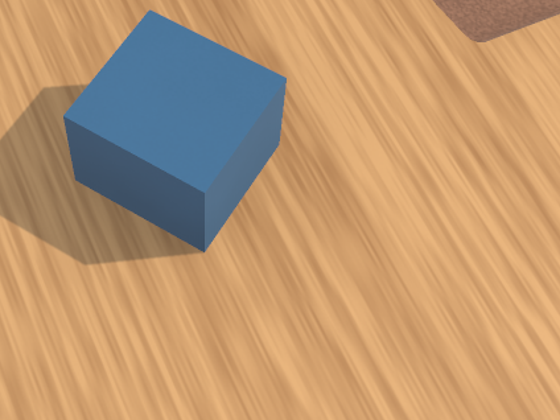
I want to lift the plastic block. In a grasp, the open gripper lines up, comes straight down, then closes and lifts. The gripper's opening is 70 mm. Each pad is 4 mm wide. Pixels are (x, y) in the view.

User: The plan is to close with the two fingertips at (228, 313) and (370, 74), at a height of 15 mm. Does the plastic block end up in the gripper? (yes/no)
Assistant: no
